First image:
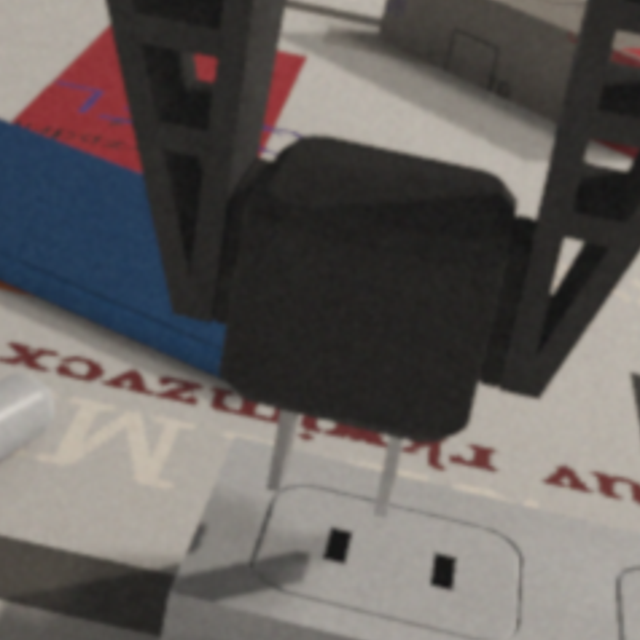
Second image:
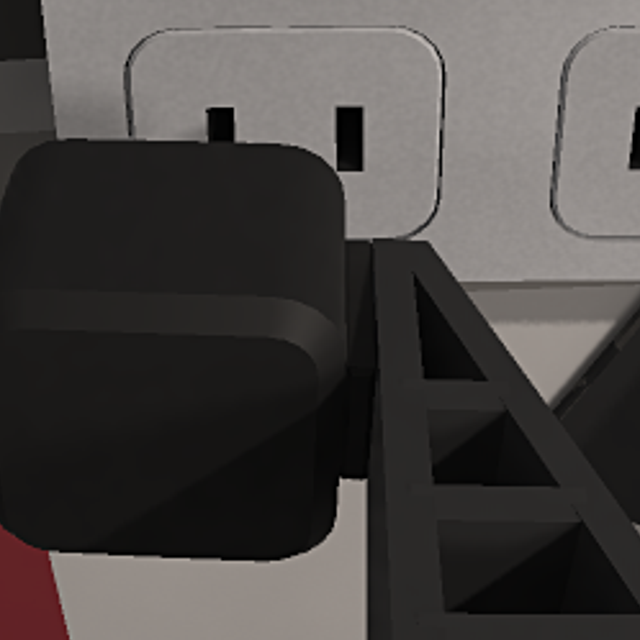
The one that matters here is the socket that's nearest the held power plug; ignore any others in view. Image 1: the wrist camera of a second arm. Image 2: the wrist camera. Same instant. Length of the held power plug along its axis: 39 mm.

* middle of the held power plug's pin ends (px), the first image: (330, 491)
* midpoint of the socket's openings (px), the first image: (390, 558)
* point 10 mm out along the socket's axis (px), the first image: (408, 485)
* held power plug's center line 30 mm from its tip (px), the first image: (375, 261)
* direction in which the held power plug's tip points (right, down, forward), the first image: [-0.16, 0.92, 0.37]
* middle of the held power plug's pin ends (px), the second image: (194, 164)
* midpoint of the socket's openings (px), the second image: (285, 140)
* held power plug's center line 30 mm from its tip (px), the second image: (164, 372)
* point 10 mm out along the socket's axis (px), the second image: (284, 194)
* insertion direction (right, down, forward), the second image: [0.03, -0.58, 0.81]
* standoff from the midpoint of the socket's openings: 6 mm
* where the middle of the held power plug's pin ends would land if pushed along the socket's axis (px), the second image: (198, 132)
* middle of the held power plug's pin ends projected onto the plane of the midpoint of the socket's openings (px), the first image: (320, 536)
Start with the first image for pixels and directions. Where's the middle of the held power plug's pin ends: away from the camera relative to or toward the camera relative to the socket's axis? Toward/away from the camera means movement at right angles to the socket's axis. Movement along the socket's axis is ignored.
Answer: away
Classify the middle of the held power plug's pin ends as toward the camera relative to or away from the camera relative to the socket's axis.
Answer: away
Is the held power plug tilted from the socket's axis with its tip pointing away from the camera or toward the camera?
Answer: away
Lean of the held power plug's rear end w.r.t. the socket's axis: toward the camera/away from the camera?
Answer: toward
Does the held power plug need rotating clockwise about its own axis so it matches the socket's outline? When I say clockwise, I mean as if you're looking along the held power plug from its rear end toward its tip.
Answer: no
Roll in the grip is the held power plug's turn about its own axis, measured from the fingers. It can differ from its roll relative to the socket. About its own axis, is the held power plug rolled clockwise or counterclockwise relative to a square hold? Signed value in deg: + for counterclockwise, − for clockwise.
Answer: 0
